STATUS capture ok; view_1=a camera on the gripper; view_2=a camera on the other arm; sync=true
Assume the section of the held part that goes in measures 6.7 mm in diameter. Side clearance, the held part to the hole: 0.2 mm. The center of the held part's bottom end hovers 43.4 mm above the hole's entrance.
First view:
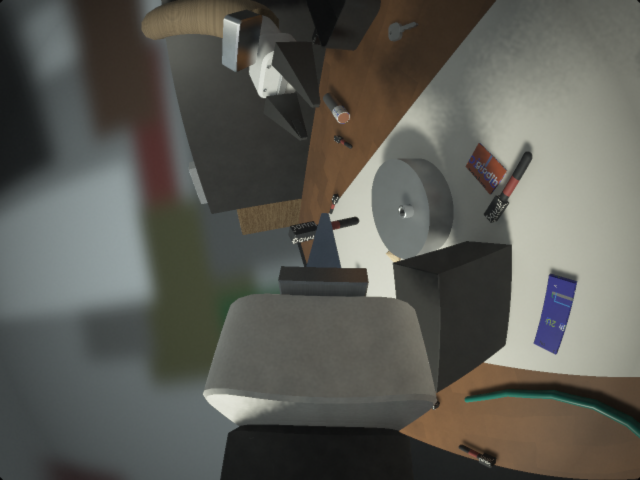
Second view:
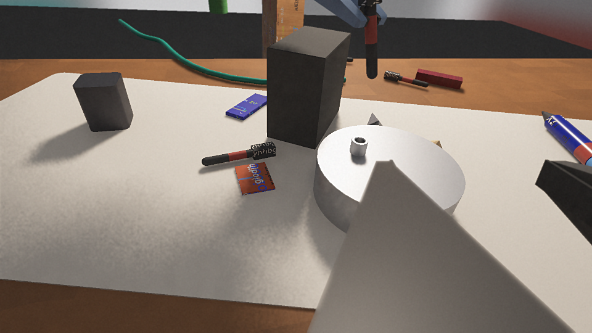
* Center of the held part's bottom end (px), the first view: (358,220)
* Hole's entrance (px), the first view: (401,212)
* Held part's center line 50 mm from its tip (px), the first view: (303,232)
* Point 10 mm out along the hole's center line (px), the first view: (392,213)
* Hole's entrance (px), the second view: (360,140)
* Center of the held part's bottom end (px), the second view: (372,78)
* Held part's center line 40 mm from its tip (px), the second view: (369,4)
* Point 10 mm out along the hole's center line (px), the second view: (362,127)
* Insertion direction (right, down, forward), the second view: [-0.07, 0.79, 0.60]
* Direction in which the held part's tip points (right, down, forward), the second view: [0.15, 0.85, 0.51]
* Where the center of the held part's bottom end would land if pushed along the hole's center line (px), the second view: (359,139)
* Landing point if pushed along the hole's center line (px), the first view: (402,212)

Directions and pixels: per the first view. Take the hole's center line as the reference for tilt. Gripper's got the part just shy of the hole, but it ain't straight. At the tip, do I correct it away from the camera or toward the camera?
Toward

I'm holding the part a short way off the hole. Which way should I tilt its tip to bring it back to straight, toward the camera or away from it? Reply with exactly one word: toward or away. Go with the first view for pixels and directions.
toward

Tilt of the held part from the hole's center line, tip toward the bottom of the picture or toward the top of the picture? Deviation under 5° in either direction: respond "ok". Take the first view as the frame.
ok

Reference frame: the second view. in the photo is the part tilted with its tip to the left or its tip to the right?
right

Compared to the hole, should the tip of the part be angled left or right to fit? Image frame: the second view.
Left.
